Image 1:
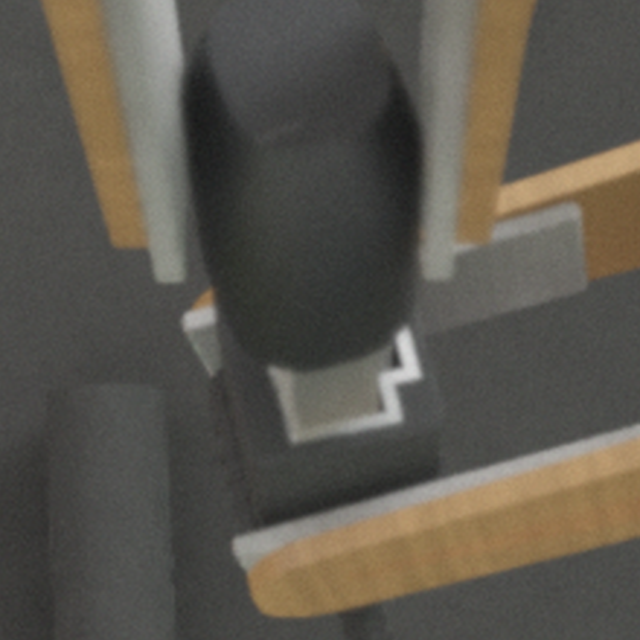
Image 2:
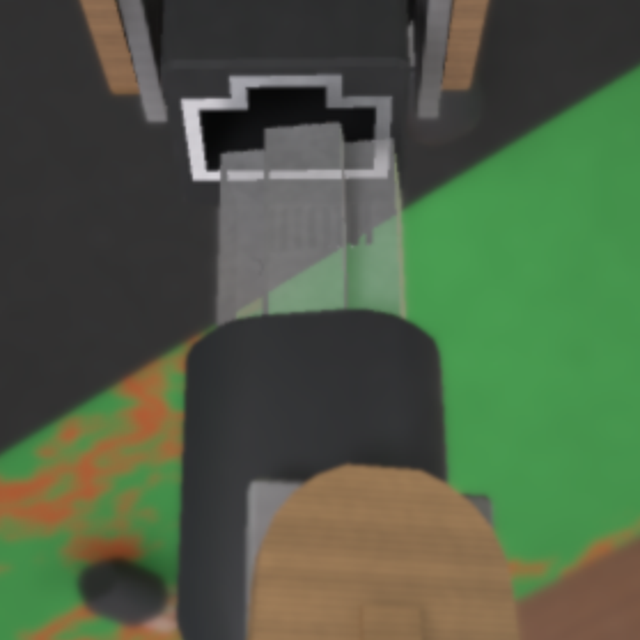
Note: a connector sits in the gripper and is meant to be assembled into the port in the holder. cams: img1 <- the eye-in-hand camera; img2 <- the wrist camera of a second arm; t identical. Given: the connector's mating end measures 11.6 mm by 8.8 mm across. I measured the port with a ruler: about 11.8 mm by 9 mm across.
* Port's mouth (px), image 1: [327, 353]
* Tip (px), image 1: [312, 365]
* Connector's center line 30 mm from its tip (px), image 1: [302, 147]
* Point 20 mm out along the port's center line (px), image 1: [322, 220]
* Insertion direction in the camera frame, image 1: [-0.01, 0.34, 0.94]
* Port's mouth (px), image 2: [288, 139]
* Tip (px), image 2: [313, 173]
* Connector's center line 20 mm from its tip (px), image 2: [315, 432]
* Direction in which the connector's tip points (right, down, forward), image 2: [-0.02, -0.88, 0.48]
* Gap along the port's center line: 1.8 mm
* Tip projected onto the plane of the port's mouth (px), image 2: [312, 152]
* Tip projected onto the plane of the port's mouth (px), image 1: [313, 376]
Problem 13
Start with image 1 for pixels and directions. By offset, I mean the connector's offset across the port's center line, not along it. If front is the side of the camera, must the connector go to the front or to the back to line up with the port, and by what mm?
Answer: To the back, 1.9 mm.
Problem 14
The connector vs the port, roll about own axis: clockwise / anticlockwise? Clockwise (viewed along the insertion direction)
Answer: Anticlockwise
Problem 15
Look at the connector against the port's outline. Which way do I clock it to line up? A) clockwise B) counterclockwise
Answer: A
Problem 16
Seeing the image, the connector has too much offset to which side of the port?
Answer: The left
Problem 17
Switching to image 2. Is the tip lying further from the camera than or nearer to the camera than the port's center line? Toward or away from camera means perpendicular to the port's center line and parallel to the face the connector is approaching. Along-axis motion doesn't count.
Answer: Further
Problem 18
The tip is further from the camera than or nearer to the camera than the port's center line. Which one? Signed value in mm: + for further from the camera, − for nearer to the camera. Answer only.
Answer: +1.4
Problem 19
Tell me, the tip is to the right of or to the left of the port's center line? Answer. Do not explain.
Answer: Right
